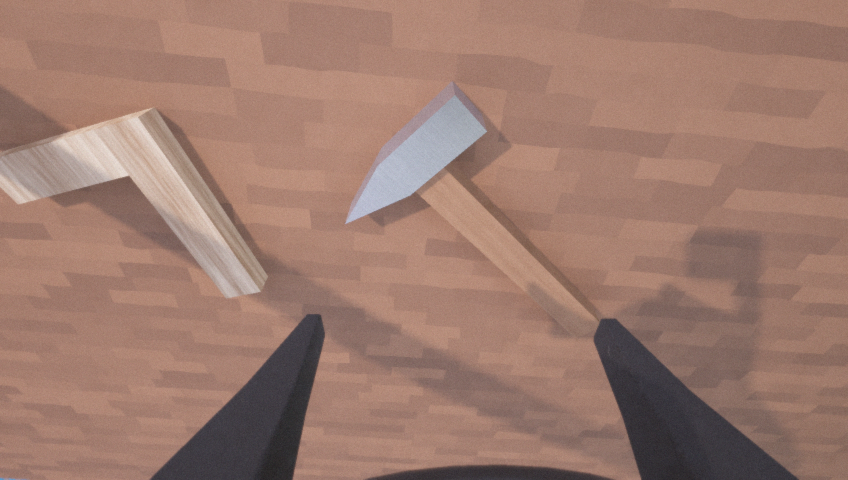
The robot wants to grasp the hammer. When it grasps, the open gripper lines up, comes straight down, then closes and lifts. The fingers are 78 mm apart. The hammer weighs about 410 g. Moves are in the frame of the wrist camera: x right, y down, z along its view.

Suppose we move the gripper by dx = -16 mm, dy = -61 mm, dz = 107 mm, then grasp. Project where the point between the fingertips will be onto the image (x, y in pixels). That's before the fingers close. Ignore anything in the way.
(413, 175)

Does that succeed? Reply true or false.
true

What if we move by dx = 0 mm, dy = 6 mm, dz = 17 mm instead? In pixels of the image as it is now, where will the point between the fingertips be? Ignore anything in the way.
(455, 333)

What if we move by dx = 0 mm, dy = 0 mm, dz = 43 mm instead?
(450, 301)

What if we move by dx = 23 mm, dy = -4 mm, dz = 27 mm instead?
(518, 298)

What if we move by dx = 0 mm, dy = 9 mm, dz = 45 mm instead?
(449, 325)
